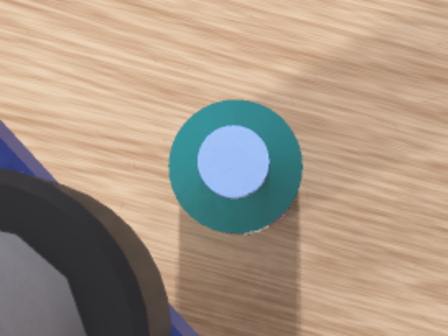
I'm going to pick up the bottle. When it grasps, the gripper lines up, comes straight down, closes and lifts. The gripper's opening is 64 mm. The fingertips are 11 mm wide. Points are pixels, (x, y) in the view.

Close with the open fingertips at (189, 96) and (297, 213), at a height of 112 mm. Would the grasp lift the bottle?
Yes
